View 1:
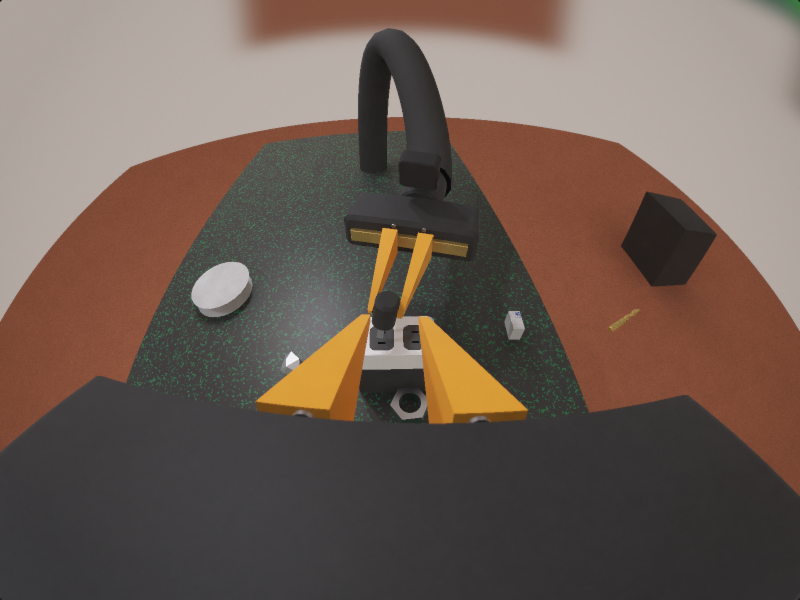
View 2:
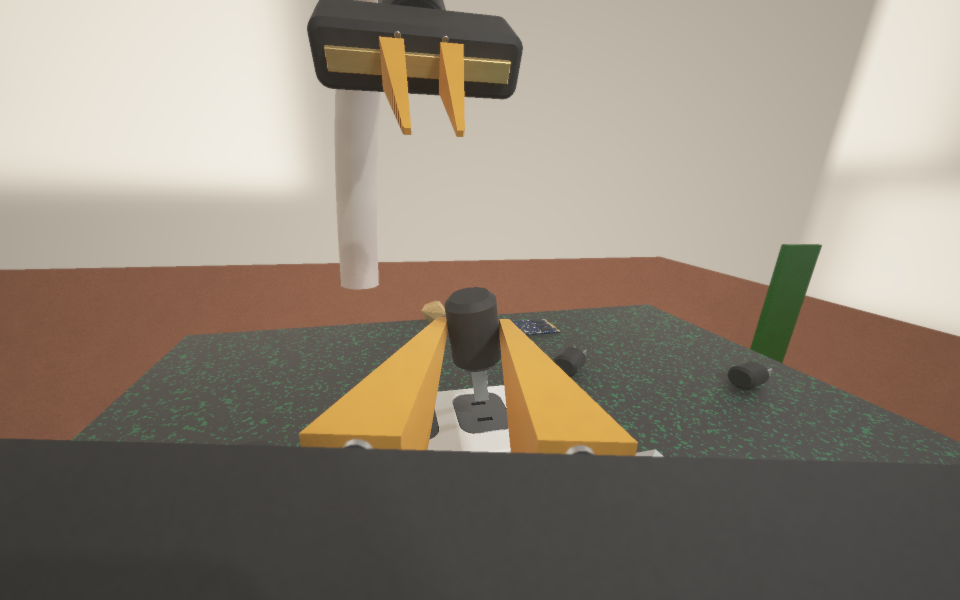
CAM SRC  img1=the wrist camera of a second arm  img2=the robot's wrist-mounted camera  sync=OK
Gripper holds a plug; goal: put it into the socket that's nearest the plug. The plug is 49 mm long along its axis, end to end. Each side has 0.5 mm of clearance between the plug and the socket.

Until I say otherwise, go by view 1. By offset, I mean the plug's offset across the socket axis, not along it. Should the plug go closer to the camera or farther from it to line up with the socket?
Farther
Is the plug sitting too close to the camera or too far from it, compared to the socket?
Too close
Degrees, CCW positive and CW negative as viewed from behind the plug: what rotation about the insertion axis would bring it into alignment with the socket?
14°
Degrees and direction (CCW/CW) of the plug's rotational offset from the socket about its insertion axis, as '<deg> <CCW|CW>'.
14 CW
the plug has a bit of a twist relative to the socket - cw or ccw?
cw
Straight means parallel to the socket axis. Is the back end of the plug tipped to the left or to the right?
right
